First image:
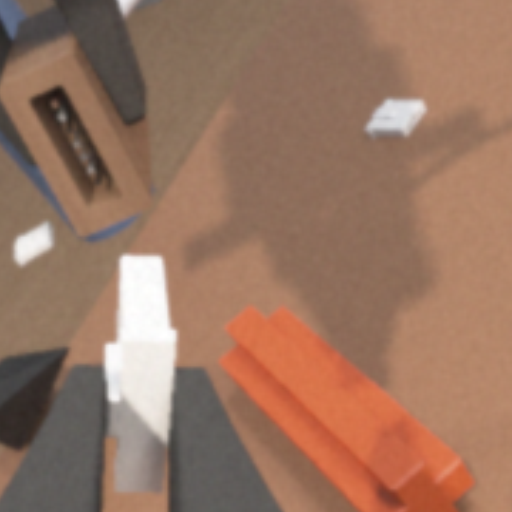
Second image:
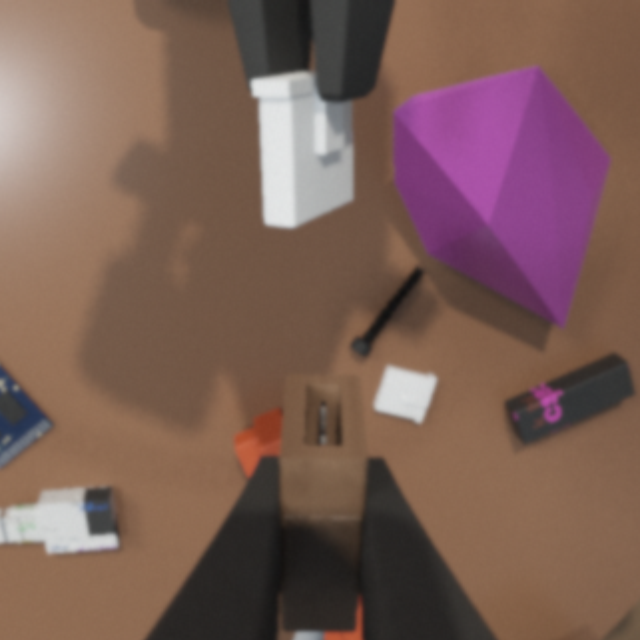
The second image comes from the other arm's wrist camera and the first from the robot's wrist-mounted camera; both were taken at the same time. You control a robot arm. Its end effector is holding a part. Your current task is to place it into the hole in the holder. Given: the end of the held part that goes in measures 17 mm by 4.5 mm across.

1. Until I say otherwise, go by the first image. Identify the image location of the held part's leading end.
[138, 322]
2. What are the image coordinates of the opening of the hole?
[76, 149]
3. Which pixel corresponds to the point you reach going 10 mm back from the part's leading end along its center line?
[141, 371]
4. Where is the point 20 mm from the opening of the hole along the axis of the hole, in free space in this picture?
[69, 219]
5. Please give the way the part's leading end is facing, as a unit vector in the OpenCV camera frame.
[0.00, -0.57, 0.82]
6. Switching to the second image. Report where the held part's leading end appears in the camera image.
[311, 212]
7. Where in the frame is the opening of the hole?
[323, 412]
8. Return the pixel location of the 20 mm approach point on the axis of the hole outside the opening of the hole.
[326, 267]
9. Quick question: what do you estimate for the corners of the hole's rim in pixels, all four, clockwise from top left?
[306, 383], [340, 384], [343, 446], [304, 445]
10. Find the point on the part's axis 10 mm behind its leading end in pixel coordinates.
[309, 139]
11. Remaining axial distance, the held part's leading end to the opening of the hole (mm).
23.6 mm
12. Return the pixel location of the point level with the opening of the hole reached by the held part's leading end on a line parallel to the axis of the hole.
[309, 369]
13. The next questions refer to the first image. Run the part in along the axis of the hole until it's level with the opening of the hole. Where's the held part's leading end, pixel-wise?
[137, 228]
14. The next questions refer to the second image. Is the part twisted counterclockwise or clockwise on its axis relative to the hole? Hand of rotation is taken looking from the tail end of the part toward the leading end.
Clockwise
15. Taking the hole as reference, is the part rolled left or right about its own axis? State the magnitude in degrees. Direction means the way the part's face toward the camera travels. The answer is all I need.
28° left
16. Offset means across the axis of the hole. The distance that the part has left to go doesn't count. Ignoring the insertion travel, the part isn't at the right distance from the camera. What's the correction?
Bring it closer to the camera.
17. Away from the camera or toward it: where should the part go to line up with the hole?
Toward it
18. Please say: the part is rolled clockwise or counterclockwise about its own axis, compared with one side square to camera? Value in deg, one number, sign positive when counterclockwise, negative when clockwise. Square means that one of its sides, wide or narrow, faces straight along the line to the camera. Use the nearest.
-29
